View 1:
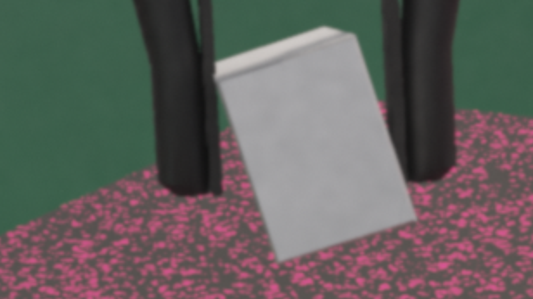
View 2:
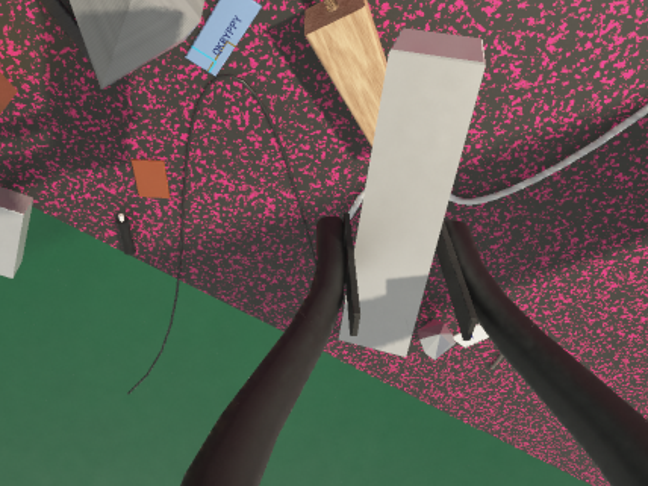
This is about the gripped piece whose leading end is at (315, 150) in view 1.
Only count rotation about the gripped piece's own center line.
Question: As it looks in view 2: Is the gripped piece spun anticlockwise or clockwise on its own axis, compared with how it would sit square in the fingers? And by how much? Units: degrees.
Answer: Clockwise, 15 degrees
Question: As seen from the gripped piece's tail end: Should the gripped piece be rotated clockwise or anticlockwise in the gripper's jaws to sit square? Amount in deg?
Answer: Anticlockwise, 15 degrees
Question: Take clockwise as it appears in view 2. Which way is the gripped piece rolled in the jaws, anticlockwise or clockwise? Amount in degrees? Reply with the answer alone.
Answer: Clockwise, 15 degrees
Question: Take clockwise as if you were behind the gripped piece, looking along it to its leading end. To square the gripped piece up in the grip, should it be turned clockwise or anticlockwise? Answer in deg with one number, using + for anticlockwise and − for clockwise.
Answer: 15
